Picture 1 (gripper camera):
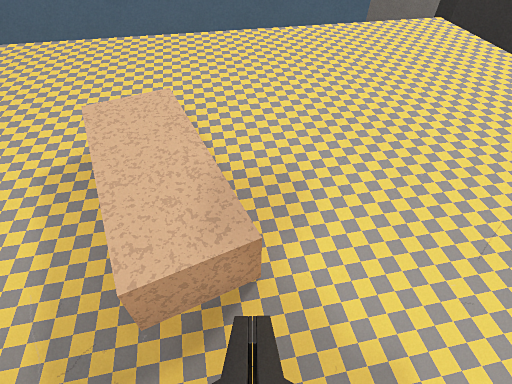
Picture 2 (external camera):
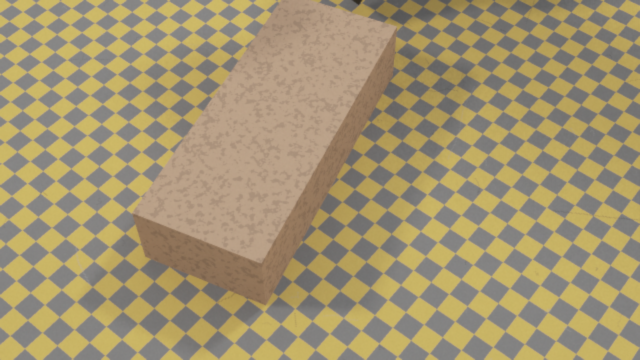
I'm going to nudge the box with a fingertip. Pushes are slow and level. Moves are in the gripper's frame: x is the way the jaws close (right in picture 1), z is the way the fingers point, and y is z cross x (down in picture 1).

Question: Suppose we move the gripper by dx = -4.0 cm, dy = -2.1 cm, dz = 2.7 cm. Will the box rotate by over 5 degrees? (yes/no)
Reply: yes

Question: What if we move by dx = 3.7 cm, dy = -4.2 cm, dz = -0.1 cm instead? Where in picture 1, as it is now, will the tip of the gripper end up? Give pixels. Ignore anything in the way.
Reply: [354, 229]

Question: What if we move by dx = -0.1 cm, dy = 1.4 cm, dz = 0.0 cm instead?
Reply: [248, 369]
